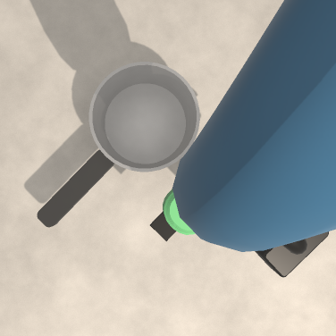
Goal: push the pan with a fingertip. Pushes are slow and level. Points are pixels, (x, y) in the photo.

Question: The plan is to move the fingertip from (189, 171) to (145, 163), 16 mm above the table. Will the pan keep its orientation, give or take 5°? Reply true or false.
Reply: false
